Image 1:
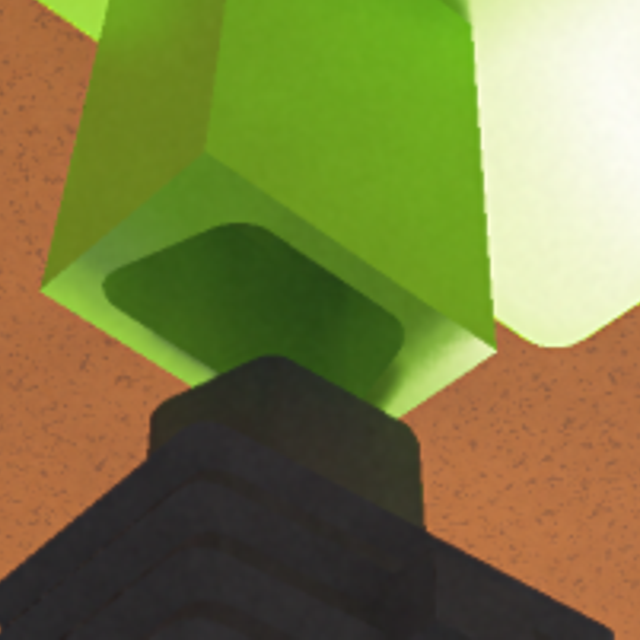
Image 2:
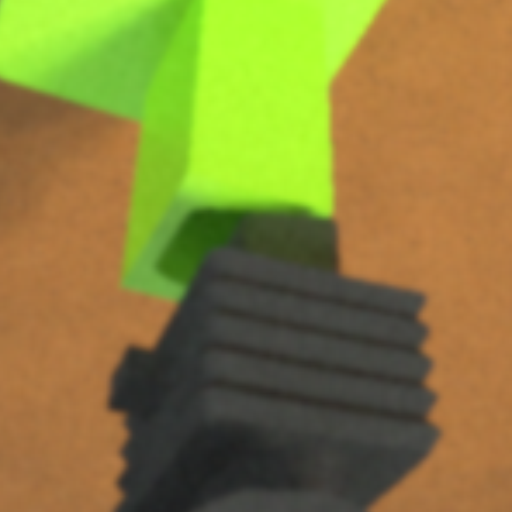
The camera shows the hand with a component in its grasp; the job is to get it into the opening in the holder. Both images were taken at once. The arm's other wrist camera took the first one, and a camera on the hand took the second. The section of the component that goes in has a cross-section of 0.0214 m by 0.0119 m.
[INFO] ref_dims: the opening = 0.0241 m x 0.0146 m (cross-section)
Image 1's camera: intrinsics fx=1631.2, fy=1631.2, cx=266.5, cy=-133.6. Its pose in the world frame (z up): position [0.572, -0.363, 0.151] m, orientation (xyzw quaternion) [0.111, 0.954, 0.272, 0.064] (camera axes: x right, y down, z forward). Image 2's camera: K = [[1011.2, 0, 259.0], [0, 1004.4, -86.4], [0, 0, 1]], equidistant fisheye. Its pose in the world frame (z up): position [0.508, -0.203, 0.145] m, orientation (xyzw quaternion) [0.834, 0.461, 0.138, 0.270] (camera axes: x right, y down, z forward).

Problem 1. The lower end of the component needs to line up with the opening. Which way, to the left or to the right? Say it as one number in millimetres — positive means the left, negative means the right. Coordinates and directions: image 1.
3.0
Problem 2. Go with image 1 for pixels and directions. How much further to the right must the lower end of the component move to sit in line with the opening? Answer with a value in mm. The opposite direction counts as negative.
-3.0
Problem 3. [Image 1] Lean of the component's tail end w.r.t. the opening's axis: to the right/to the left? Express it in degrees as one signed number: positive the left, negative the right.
-3
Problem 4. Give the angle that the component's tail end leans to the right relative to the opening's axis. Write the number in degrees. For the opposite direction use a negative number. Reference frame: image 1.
3
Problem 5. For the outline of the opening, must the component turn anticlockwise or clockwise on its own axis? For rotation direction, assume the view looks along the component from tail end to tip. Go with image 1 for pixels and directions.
Clockwise
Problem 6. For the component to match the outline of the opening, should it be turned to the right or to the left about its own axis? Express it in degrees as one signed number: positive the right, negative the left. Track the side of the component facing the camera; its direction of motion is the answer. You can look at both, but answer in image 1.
2
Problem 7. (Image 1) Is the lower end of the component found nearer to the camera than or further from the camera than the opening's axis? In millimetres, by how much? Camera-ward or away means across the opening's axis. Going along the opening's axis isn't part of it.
7.7 mm further
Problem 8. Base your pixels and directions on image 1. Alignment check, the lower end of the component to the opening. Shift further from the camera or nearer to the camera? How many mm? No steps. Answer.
7.7 mm nearer
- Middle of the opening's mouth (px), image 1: (268, 321)
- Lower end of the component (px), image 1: (300, 428)
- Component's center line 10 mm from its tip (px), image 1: (300, 543)
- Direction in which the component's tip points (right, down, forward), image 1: [0.02, -0.55, 0.84]
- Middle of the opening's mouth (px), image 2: (220, 252)
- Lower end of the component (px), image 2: (267, 254)
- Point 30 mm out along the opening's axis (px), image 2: (209, 448)
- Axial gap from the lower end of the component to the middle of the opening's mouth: 3.6 mm
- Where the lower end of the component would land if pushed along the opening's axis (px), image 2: (268, 232)
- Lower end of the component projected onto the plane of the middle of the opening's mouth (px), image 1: (302, 391)
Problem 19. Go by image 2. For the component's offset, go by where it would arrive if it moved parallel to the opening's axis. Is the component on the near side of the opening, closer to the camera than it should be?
Yes
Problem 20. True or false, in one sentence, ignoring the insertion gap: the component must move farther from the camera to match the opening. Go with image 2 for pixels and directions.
True, it must move farther from the camera.
